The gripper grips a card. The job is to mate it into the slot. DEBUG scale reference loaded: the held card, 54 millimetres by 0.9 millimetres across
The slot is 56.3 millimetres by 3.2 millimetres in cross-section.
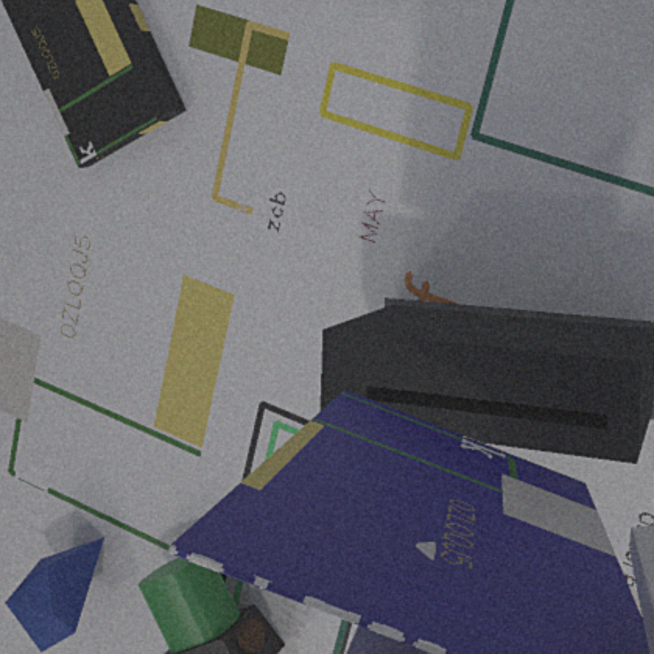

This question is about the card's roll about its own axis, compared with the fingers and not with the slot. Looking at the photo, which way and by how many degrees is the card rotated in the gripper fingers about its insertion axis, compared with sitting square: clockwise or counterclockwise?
clockwise, 24°
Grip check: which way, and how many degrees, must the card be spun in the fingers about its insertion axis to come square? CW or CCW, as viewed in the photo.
CCW 24°
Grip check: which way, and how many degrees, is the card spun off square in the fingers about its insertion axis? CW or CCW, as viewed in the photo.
CW 24°
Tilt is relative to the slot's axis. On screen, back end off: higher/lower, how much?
Higher, 5°
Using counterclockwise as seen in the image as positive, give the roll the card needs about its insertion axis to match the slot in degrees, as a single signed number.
18
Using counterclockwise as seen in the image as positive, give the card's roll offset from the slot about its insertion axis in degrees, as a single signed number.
-18
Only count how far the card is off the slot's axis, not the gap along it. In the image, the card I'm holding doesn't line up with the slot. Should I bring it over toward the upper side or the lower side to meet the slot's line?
upper
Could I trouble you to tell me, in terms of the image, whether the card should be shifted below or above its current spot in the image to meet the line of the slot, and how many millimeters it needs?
Above, 3.4 mm
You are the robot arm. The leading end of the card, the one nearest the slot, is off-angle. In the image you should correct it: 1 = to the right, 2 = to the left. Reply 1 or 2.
1
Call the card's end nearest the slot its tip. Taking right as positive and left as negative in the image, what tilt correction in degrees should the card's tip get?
17°
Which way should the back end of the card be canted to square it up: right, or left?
It should be canted left.
